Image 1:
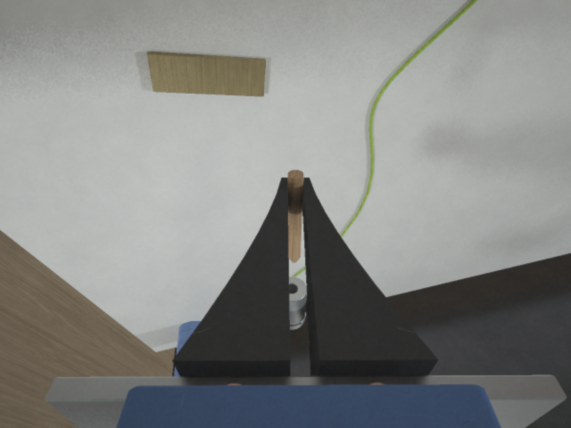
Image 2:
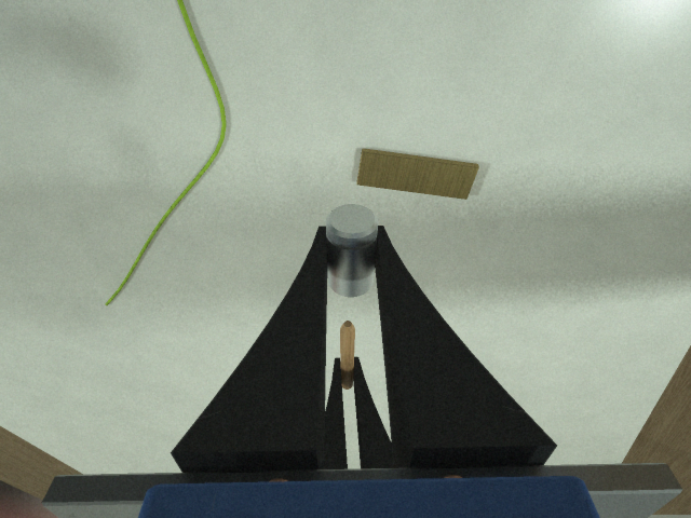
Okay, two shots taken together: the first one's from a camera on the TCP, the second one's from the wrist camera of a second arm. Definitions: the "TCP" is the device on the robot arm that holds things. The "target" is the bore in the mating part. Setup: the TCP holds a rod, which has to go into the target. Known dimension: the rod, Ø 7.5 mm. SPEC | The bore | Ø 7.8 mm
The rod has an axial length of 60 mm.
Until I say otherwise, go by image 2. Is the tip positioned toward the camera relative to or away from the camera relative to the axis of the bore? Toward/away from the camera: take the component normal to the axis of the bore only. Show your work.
Image 2: tip at (347, 323), bore at (350, 280)
Image 1: tip at (294, 260), bore at (291, 288)
Let g be the gap along the axis, d the offset away from image 2's camera, and s the offset to the right in image 2
s ≈ -1.0 mm
In image 2 it looks 21.1 mm out along the axis: 0.66 g - 0.75 d = 21.1
In image 1 it looks 16.0 mm out along the axis: 0.59 g + 0.8 d - 0.09 s = 16.0
Solving: g = 29.7 mm, d = -2.0 mm
Answer: toward
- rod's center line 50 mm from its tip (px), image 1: (295, 191)
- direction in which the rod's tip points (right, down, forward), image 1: [0.01, 0.75, 0.66]
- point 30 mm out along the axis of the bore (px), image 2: (349, 320)
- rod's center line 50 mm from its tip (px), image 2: (347, 374)
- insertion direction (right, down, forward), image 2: [0.00, -0.70, -0.71]
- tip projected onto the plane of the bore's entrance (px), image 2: (348, 283)
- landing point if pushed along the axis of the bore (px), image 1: (293, 290)
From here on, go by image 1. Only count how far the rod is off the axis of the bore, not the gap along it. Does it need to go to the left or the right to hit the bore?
left
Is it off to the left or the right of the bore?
right
